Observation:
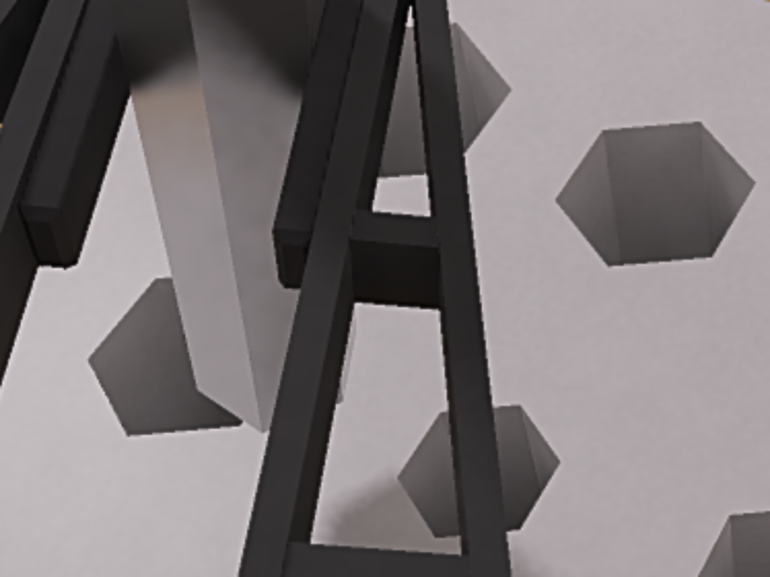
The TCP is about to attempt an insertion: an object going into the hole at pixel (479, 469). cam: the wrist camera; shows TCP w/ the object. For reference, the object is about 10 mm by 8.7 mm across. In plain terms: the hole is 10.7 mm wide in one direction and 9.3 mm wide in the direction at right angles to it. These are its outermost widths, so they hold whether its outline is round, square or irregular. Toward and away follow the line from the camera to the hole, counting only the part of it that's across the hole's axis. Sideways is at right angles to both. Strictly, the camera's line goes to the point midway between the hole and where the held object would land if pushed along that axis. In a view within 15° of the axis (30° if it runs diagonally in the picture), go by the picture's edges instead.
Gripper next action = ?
Tilt the object's tail end 7 deg left and 8 deg away from the camera, pivoting on its tip. Roll it 24 deg clockwise, as seen from its tail end. Move the object 9.4 mm right and 5.9 mm toward the camera. Then guide it straight in.
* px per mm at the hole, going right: 15.6
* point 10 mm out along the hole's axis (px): [455, 386]
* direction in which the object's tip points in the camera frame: [-0.14, 0.62, 0.77]

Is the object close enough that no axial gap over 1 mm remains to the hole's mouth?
no
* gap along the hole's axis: 10.9 mm
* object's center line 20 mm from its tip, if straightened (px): [193, 150]
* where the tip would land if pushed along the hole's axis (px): [315, 450]
